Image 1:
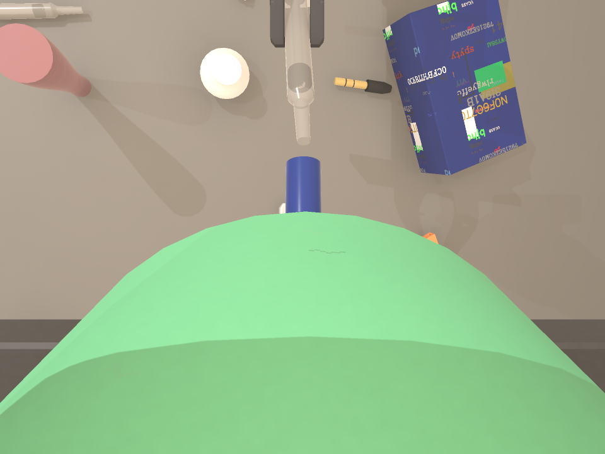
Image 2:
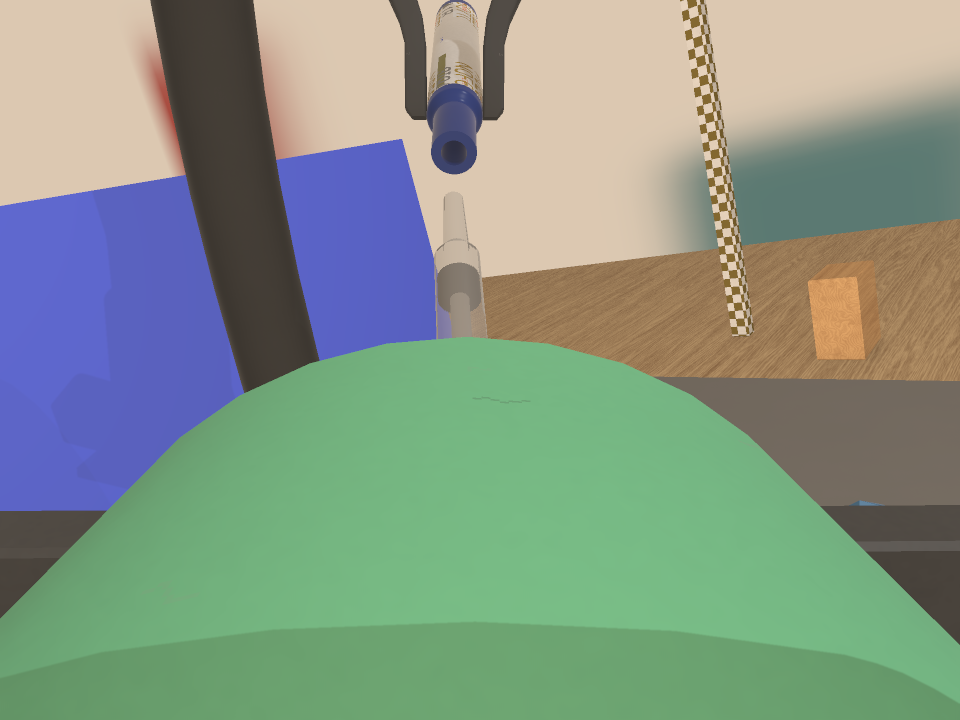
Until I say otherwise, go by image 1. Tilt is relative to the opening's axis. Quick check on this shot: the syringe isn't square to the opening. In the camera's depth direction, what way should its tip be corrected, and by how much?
Away from the camera, 9°

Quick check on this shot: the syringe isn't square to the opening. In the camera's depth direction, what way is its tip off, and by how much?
Toward the camera, 9°

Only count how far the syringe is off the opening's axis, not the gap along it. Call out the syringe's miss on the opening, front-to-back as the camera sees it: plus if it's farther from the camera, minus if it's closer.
+6.0 mm

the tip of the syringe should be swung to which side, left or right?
left

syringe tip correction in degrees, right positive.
-3

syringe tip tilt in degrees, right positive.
3
